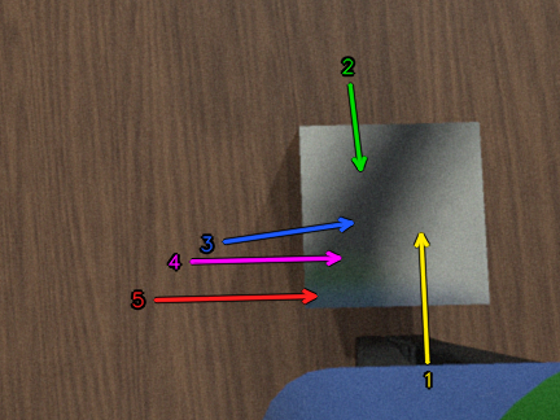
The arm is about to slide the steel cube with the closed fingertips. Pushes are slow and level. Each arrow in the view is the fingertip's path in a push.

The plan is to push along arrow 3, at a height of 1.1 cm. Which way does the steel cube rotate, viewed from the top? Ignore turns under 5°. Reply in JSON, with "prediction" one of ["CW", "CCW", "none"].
{"prediction": "none"}
